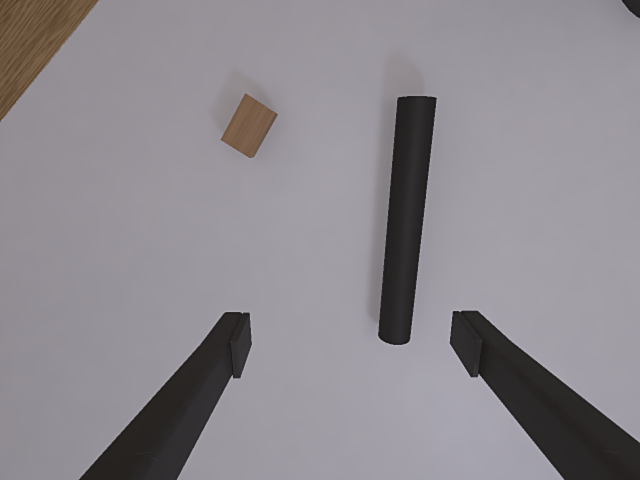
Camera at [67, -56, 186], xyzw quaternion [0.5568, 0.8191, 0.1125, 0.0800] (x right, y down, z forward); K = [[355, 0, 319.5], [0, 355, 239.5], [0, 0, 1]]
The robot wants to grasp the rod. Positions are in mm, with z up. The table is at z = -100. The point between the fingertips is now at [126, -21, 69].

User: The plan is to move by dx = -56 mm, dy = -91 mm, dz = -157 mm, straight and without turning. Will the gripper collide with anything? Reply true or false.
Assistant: false

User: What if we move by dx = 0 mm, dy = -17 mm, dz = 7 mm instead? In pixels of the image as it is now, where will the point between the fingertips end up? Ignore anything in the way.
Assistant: [308, 321]

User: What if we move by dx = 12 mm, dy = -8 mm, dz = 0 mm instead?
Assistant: [318, 347]
